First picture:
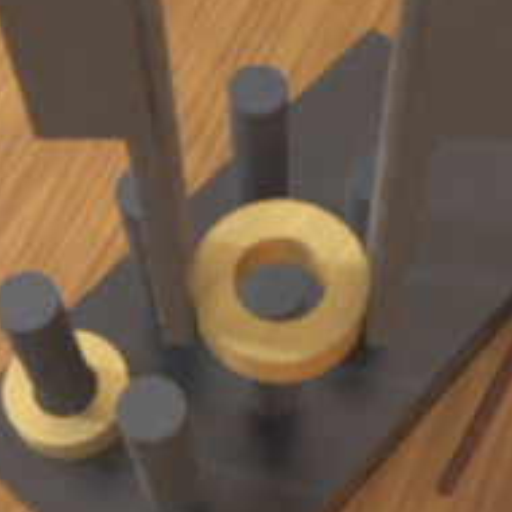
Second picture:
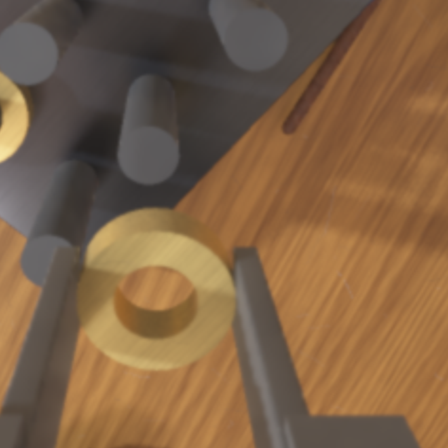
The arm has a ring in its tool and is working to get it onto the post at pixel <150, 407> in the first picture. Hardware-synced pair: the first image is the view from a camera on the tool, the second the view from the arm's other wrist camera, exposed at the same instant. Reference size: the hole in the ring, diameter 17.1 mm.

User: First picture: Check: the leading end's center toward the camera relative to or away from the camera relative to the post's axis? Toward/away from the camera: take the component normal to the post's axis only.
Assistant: Away

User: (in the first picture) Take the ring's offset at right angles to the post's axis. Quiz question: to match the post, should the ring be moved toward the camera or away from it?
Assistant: Toward it

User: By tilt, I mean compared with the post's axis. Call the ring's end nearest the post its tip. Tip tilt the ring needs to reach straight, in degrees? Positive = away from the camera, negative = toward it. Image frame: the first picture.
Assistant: -3.1°

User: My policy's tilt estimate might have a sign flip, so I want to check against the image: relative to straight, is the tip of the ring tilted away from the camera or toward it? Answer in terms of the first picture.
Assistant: The tip is tilted away from the camera.
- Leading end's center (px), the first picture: (280, 303)
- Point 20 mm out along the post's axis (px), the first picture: (138, 369)
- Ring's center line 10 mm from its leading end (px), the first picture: (280, 280)
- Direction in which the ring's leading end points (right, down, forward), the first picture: [0.01, 0.37, 0.93]
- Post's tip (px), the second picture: (49, 262)
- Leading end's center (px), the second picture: (156, 275)
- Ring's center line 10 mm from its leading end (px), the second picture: (155, 300)
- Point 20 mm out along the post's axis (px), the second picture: (37, 301)
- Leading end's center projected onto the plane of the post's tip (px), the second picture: (157, 224)
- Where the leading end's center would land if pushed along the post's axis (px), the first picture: (280, 362)

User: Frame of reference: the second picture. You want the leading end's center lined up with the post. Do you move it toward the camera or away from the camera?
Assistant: Away

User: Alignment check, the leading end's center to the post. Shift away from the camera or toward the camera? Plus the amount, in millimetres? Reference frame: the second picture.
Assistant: Away, 14.9 mm
